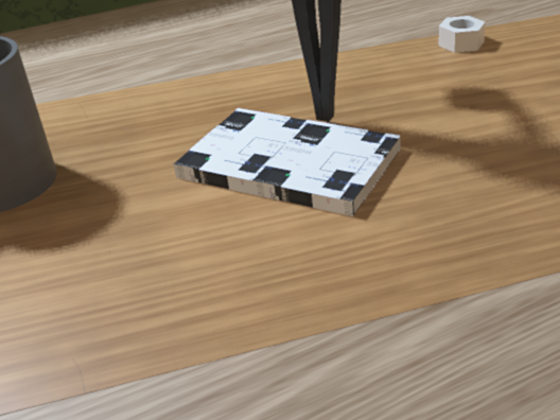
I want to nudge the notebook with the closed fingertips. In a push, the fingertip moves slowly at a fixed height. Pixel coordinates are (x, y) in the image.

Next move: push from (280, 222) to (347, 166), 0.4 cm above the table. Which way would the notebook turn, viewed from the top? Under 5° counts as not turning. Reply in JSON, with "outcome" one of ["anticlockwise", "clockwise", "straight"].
{"outcome": "anticlockwise"}
